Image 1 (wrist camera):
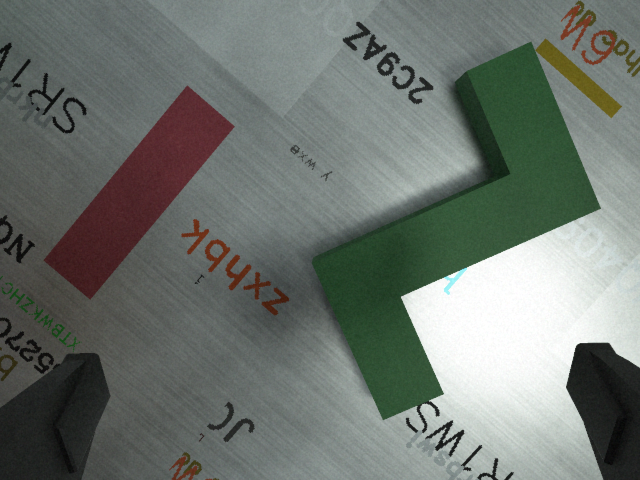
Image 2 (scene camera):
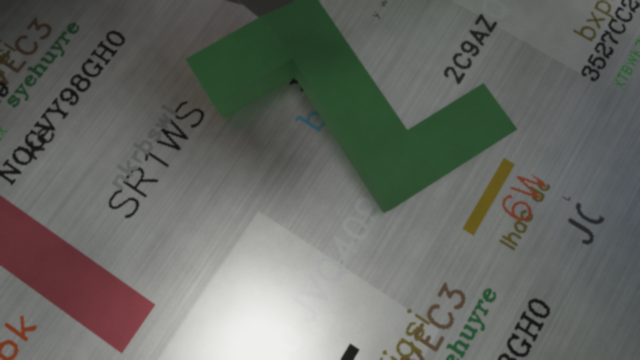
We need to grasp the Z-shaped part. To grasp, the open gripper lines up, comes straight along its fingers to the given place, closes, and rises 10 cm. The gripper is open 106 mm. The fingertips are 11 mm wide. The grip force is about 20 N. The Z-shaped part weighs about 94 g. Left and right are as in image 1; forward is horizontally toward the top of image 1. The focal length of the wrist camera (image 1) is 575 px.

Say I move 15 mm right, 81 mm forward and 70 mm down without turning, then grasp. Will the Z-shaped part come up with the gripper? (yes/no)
no

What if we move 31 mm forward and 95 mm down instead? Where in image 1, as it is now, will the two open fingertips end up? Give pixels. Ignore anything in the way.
(198, 221) and (470, 214)
